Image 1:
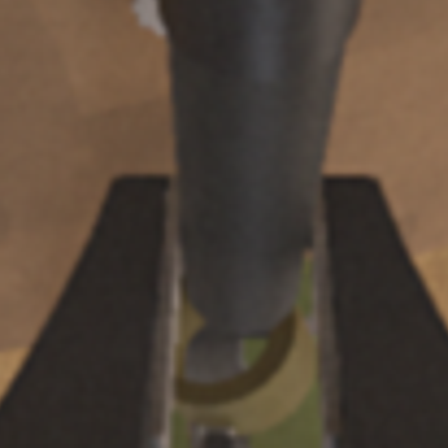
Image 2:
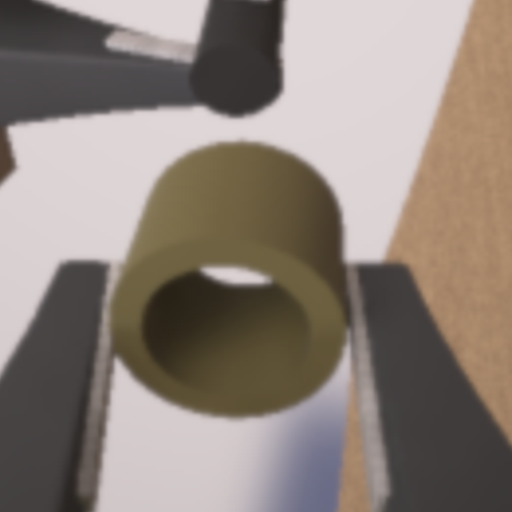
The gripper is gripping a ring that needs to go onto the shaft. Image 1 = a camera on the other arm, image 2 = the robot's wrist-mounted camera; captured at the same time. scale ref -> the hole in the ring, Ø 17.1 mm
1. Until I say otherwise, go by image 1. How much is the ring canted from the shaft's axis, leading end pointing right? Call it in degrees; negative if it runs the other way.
-12
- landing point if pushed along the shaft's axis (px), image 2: (258, 105)
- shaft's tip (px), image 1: (242, 282)
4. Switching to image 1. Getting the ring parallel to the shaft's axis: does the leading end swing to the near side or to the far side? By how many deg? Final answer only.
1° to the far side
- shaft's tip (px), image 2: (233, 82)
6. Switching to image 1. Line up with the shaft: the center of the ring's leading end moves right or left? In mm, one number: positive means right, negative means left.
4.0
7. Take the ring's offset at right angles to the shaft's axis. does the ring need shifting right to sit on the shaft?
yes
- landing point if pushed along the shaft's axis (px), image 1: (206, 255)
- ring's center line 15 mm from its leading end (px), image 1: (229, 351)
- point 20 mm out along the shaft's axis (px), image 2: (218, 173)
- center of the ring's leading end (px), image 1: (208, 323)
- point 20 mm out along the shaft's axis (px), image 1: (239, 334)
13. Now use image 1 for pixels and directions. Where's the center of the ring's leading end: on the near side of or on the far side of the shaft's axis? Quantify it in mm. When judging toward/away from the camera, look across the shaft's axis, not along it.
3.3 mm to the far side
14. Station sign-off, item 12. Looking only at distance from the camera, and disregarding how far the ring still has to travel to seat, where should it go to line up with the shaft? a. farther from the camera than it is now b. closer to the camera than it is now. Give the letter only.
b
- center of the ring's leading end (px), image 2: (243, 227)
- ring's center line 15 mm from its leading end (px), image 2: (231, 300)
